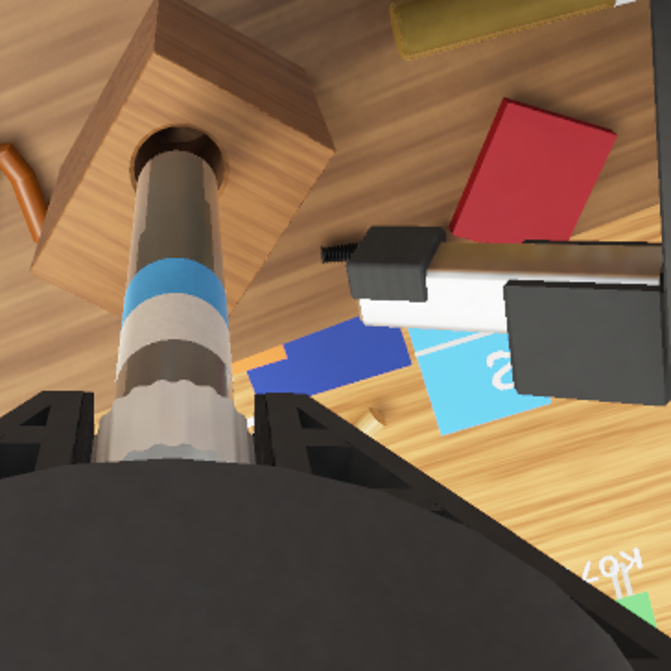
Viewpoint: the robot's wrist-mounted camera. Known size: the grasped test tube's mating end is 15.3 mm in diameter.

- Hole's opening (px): [179, 170]
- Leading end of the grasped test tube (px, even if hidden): [177, 186]
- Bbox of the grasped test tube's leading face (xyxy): [141, 152, 212, 219]
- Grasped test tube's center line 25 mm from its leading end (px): [176, 239]
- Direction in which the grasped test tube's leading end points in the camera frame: [-0.01, -0.37, 0.93]
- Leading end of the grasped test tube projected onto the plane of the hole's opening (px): [177, 170]

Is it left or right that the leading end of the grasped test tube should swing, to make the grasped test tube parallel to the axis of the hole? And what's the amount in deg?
0 deg
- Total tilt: 0 deg
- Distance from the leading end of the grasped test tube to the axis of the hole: 0 mm
